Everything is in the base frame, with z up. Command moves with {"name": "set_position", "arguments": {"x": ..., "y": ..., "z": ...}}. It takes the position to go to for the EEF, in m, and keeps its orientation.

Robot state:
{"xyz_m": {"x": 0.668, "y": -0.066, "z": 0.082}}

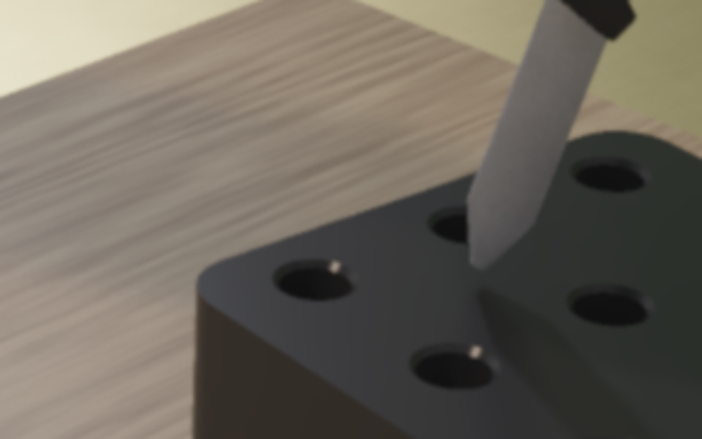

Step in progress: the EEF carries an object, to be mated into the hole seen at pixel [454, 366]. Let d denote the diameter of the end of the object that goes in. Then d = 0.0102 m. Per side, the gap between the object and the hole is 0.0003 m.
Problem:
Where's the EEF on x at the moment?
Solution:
0.668 m
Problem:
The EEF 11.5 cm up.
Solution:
{"name": "set_position", "arguments": {"x": 0.668, "y": -0.066, "z": 0.197}}
